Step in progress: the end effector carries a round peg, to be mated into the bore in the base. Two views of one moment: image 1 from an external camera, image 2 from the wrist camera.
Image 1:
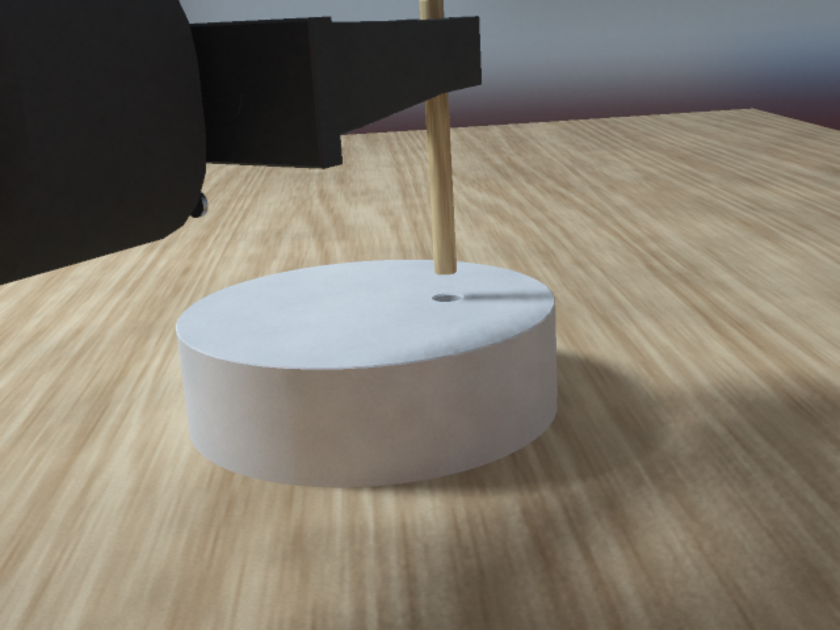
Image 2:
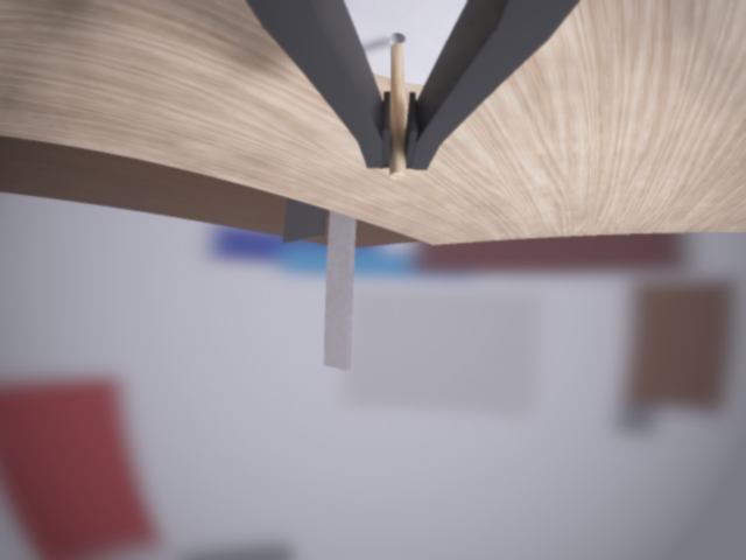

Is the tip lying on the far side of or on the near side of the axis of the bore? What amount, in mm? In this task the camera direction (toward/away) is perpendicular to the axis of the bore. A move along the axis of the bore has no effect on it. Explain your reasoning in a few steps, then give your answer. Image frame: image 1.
Image 1: tip at (445, 272), bore at (447, 297)
Image 2: tip at (397, 47), bore at (397, 38)
Let g be the gap along the axis, d the offset away from image 1's camera, and s the offset to the right in image 1
s ≈ -0.1 mm
In image 1 it looks 7.0 mm out along the axis: 0.96 g + 0.27 d = 7.0
In image 2 it looks -0.1 mm across the axis (right is positive): 0.51 d - 0.86 s = -0.1
Solving: g = 7.4 mm, d = -0.4 mm
So: Near side, 0.4 mm
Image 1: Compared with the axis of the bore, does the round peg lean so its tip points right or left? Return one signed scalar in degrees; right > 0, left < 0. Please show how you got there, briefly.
Tip at (445, 272)
50 mm back along its center line: (436, 92)
If it were straight, that would be at (436, 92)
The difference has a component of 0.3 px left
At about 3.72 px/mm, that's 0.3 / 3.72 = 0.1 mm
Its back end leans asin(0.1 / 50) = 0° that way
So: 0
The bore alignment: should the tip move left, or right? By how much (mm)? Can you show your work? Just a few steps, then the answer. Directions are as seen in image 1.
Tip at (445, 272), bore at (447, 297)
Gap along the axis ≈ 7.4 mm
Pushed straight in, it lands at (447, 297)
Its miss has a component of 0.5 px left
Scale that way ≈ 3.52 px/mm
Offset = 0.5 / 3.52 = 0.1 mm
So: Right, 0.1 mm
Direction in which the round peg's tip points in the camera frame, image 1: [0.06, 0.96, 0.28]
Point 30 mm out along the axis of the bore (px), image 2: (397, 78)
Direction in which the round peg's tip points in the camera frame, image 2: [0.03, -1.00, 0.06]
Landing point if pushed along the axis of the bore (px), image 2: (396, 38)
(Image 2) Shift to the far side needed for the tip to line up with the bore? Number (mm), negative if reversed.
0.5
